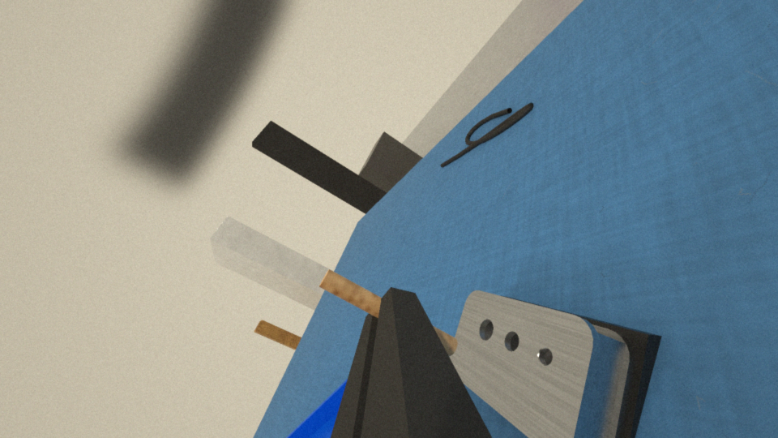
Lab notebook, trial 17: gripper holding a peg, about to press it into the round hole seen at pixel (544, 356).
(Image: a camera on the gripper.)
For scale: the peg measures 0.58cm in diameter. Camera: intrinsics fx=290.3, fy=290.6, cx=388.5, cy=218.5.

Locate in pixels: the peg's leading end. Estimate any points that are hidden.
[451, 346]

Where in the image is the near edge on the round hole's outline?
[551, 358]

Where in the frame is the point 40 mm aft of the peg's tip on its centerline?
[342, 287]

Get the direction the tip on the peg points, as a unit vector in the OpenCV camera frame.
[0.85, 0.51, 0.14]

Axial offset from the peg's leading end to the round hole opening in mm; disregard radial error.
44 mm

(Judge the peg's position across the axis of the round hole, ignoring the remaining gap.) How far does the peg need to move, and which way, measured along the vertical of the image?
7 mm toward the top

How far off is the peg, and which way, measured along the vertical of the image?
7 mm toward the bottom

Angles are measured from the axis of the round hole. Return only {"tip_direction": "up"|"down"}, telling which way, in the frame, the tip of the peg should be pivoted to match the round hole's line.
{"tip_direction": "up"}

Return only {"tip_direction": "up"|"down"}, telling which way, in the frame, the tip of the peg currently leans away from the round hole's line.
{"tip_direction": "down"}

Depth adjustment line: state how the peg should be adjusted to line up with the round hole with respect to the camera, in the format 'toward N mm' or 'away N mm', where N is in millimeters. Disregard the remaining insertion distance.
away 5 mm

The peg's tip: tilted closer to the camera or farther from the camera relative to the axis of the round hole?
closer
